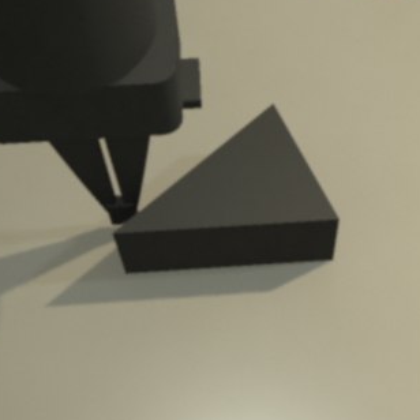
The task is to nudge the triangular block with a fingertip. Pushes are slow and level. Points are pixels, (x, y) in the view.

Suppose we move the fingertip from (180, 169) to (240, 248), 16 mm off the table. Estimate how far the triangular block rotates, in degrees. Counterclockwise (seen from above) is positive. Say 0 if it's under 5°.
29
